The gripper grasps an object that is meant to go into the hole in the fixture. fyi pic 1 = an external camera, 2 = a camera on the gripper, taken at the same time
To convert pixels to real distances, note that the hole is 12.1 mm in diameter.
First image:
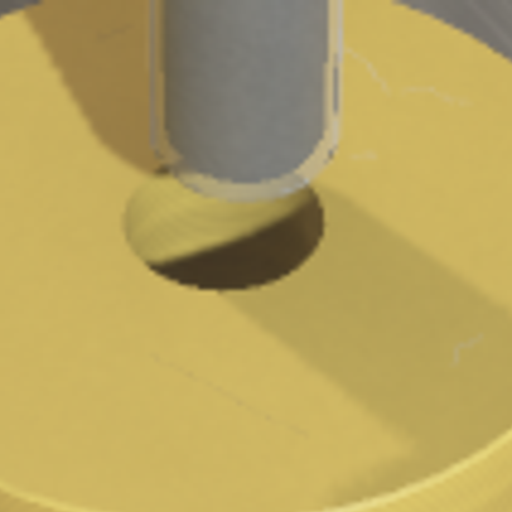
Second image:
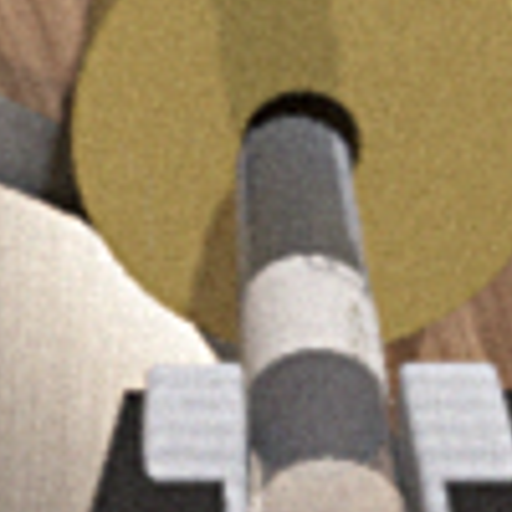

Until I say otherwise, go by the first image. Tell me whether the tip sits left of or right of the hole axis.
Right
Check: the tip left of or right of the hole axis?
Right
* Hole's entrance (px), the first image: (223, 221)
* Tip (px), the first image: (244, 144)
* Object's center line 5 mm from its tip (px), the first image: (244, 79)
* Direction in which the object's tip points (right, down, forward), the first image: [0.03, 0.61, 0.79]
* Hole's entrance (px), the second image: (301, 146)
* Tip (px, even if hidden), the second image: (291, 167)
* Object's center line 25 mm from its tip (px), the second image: (304, 295)
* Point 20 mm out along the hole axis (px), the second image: (312, 240)
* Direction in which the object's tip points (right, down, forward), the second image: [0.00, -0.27, 0.96]
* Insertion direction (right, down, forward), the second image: [0.00, -0.27, 0.96]
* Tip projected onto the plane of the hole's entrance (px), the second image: (289, 142)
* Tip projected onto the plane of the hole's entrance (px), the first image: (243, 216)
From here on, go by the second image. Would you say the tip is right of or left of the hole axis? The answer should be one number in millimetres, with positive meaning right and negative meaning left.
-1.2
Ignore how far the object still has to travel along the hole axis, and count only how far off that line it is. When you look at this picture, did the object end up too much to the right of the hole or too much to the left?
left
